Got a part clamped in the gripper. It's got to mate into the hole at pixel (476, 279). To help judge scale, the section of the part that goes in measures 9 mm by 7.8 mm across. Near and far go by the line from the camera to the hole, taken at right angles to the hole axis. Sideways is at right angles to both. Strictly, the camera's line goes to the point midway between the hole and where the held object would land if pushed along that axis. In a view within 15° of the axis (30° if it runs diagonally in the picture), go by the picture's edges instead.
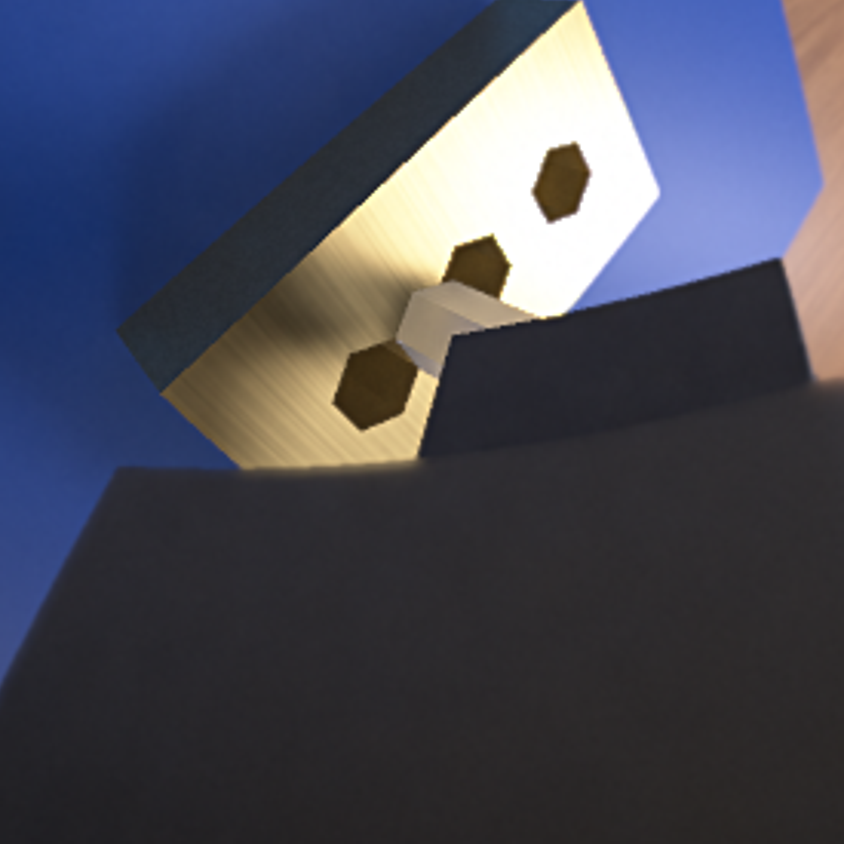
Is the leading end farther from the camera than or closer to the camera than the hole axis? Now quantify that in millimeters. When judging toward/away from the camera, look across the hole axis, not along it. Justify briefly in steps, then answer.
Leading end at (432, 323), hole at (476, 279)
Gap along the axis ≈ 0.3 mm
Pushed straight in, it lands at (430, 322)
Its miss has a component of 22.1 px closer to the camera
Scale that way ≈ 7.64 px/mm
Offset = 22.1 / 7.64 = 2.9 mm
So: closer, 2.9 mm

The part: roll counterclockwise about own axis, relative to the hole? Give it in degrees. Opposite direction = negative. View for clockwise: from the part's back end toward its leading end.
-2

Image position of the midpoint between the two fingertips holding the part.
(651, 381)

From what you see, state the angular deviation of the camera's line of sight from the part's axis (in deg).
42 degrees

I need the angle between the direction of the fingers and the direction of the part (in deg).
53 degrees
